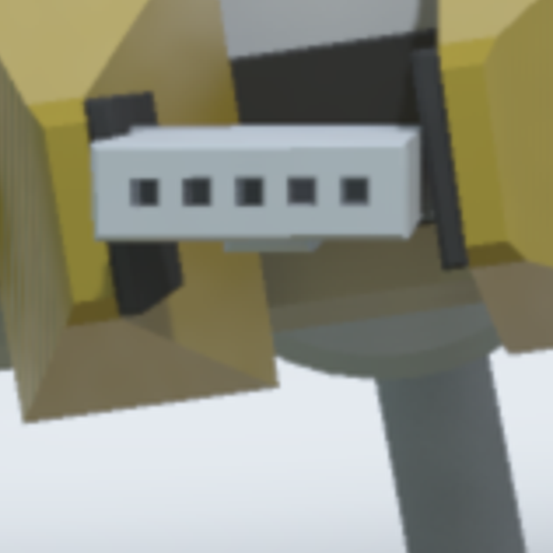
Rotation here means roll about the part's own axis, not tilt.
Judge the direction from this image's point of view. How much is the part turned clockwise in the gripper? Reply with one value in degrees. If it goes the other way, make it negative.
8
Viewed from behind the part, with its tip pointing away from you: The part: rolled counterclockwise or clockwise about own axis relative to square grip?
counterclockwise
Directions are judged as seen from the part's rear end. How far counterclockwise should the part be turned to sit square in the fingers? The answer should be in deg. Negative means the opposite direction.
-8
